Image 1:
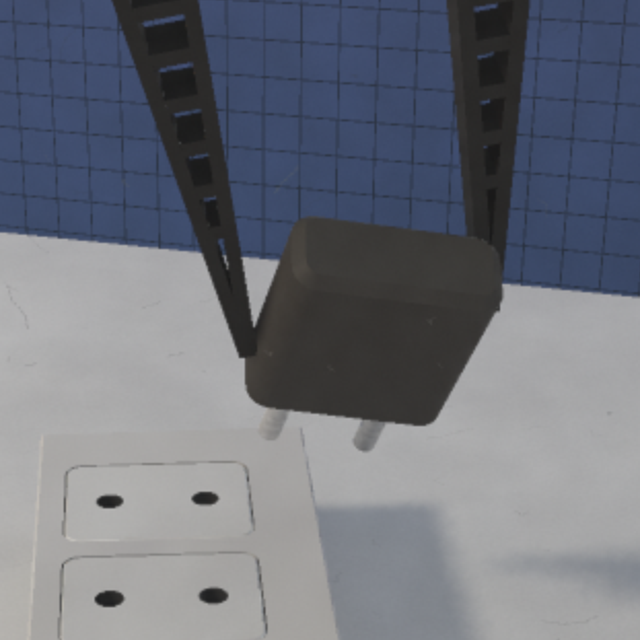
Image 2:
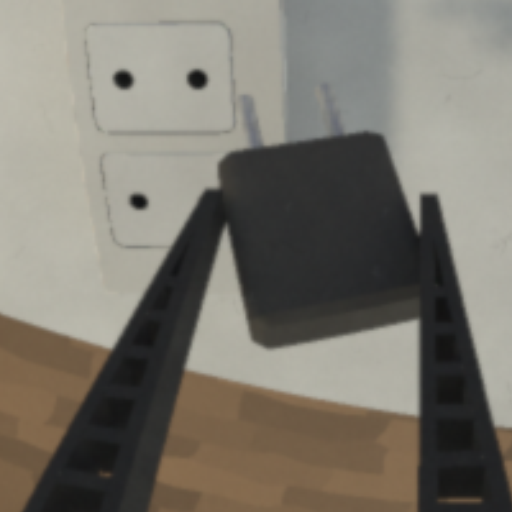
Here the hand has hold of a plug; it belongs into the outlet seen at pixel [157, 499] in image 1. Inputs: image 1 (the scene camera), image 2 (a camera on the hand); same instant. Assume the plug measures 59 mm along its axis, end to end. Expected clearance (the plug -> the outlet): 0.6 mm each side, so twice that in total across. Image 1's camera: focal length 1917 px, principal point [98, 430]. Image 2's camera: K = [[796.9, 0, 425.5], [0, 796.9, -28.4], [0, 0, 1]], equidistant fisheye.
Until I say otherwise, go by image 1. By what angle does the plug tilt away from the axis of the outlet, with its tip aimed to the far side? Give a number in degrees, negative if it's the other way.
+29
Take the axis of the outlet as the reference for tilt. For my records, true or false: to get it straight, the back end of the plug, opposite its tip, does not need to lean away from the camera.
False
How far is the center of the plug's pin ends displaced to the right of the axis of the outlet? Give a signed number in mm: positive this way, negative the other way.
+31.3
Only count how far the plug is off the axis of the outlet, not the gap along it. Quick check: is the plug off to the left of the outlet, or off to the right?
It's off to the right.
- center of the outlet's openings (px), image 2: [160, 79]
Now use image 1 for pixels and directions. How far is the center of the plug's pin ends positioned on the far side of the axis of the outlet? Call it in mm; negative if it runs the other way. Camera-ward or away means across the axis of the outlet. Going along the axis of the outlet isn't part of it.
+2.8
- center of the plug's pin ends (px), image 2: [283, 93]
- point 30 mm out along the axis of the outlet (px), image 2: [138, 131]
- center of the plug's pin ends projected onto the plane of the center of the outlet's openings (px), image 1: [315, 492]
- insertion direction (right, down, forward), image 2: [-0.15, -0.24, 0.96]
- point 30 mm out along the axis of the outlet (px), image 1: [153, 365]
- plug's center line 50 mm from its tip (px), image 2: [335, 285]
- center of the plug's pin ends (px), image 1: [315, 438]
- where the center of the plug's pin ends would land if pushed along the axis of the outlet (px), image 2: [284, 74]
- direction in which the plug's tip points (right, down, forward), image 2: [-0.30, -0.67, 0.68]
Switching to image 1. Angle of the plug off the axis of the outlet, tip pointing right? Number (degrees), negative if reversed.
-12
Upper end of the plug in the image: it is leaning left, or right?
right
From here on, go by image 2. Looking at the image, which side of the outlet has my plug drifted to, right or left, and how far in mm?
Right, 29.9 mm
